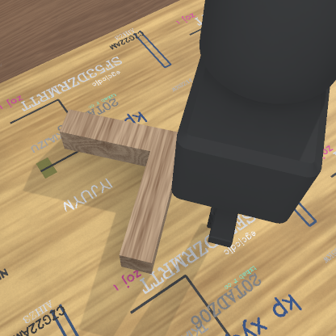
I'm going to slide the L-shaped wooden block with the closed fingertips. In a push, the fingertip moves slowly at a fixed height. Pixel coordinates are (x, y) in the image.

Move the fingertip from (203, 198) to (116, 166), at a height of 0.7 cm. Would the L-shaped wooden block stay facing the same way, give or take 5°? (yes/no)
yes
